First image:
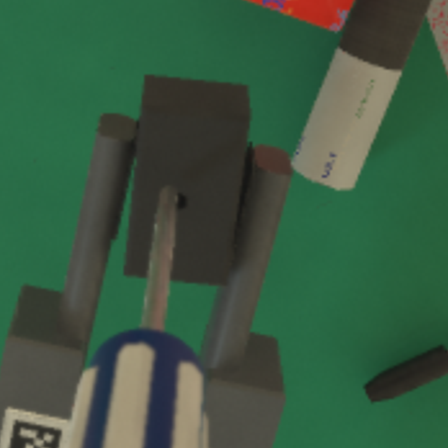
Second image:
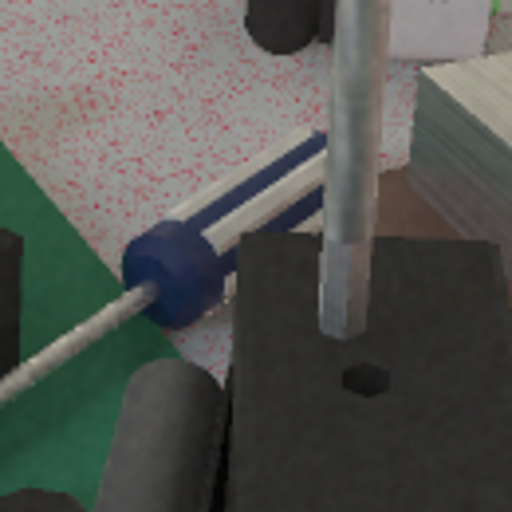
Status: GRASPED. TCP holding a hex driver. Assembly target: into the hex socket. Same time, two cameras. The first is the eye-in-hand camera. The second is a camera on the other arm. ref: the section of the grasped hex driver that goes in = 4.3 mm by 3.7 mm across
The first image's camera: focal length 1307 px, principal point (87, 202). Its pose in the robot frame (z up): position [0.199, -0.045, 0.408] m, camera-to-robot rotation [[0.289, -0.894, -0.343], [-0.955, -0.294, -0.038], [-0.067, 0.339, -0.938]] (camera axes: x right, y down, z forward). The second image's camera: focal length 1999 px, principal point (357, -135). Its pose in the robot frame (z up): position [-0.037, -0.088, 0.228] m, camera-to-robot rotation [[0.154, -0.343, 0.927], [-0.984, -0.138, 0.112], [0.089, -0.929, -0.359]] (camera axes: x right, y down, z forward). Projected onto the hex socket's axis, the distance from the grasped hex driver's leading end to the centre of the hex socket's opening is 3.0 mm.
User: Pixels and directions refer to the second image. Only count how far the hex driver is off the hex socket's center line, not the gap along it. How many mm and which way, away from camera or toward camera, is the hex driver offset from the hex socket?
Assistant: 2.8 mm away from the camera.
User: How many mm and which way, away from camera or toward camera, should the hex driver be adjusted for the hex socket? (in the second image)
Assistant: 2.8 mm toward the camera.
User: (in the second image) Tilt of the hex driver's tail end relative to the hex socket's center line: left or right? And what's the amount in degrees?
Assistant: 1° left
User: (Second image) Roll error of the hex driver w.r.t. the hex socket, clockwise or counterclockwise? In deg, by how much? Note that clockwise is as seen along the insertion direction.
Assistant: Unclear from this view: somewhere between 4° clockwise and 24° counterclockwise. A closer look or another angle would help.
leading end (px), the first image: (169, 193)
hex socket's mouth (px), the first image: (177, 201)
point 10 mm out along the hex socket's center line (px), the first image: (177, 219)
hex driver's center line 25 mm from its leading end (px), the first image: (163, 242)
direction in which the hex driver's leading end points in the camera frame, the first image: [0.11, -0.41, 0.90]
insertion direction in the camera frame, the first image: [0.08, -0.39, 0.92]
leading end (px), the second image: (341, 326)
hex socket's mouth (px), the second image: (366, 380)
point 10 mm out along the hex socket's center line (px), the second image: (377, 281)
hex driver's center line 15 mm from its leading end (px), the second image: (351, 178)
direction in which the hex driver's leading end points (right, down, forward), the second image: [-0.06, 0.90, 0.44]
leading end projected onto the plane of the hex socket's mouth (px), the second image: (338, 355)
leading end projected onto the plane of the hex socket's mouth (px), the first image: (169, 188)
